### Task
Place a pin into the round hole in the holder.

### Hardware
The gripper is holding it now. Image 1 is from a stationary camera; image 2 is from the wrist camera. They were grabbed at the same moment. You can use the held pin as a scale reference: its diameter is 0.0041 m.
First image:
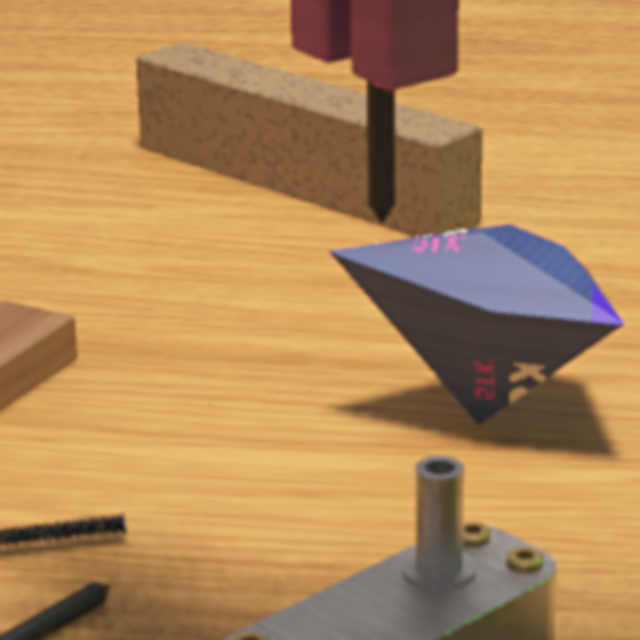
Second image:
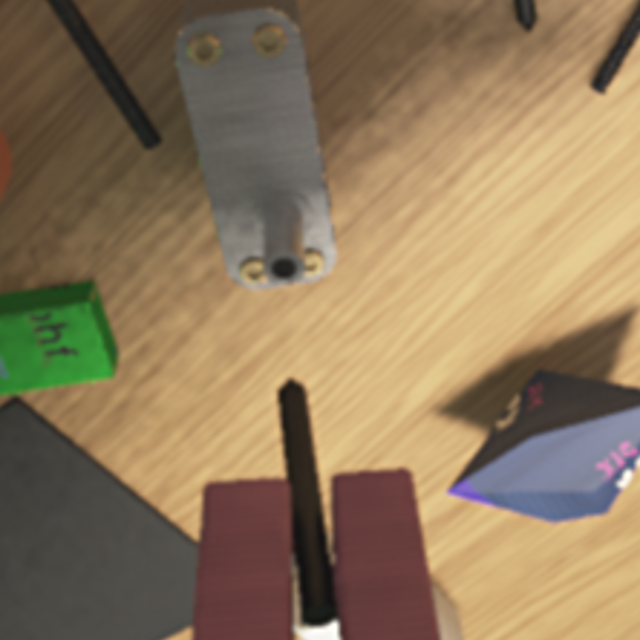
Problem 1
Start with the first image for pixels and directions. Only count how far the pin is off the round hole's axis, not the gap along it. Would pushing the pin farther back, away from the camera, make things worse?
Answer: No
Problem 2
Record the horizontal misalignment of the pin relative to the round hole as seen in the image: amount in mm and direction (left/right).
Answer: 8.5 mm left
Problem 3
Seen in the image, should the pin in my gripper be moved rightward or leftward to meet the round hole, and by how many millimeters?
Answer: Rightward, 8.5 mm
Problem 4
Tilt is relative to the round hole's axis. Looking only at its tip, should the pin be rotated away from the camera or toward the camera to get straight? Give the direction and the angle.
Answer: Away from the camera, 4°
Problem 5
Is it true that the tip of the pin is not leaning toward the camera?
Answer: No
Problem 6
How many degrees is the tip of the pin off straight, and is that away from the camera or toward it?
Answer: 4°, toward the camera
